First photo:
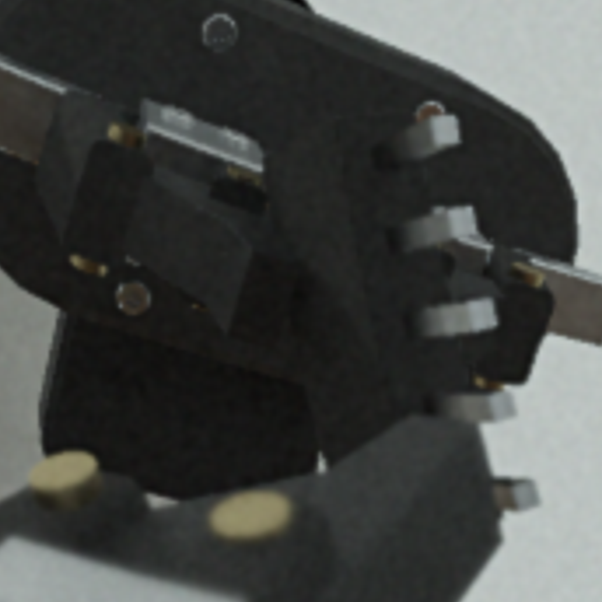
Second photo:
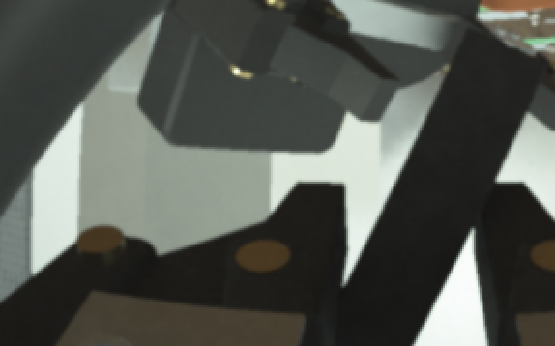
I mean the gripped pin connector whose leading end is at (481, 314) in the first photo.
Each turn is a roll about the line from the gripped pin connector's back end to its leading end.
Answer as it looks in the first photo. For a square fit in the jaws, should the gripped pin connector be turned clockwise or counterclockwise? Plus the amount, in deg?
25° clockwise
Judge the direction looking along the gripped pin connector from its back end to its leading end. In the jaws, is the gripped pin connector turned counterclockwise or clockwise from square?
clockwise
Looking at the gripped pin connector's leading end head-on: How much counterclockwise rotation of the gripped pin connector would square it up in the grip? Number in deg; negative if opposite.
-25
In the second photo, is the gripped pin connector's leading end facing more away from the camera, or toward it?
away
